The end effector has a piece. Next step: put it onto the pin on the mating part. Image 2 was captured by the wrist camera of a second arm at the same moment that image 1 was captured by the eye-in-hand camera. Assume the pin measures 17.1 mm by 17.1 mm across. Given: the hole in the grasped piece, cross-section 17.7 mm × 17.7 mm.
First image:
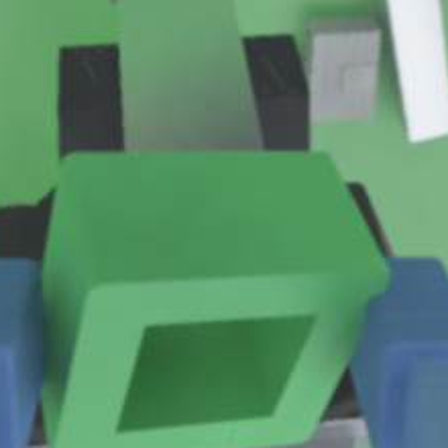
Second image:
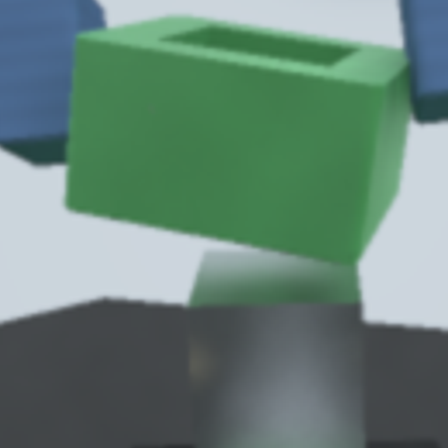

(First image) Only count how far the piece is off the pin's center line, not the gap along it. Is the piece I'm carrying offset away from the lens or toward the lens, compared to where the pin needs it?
It's offset toward the lens.
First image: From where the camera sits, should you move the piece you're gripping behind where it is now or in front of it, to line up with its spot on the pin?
Behind
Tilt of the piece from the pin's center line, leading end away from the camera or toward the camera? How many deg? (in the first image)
Toward, 1°
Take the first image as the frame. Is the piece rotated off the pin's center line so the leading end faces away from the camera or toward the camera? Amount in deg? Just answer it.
Toward, 1°
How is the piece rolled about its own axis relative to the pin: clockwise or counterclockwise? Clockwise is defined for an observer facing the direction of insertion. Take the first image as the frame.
Clockwise
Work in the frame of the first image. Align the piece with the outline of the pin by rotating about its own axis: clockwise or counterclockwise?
Counterclockwise
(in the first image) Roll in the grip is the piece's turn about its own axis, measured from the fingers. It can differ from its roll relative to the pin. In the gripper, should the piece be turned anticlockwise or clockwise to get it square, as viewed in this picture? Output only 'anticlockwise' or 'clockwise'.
anticlockwise
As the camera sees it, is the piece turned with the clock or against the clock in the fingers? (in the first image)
with
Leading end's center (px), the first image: x=176, y=247
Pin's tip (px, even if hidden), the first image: x=200, y=239
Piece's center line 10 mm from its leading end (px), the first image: x=197, y=318
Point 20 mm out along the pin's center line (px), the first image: x=217, y=378
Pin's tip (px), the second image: x=277, y=274
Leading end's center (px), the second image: x=246, y=200
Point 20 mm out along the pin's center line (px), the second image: x=271, y=85
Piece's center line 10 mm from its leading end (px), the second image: x=257, y=111
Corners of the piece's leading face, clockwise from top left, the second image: x=58, y=210, x=166, y=150, x=399, y=192, x=356, y=268
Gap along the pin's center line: 6 mm
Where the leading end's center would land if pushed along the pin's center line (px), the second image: x=249, y=256
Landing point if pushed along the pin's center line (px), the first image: x=172, y=206
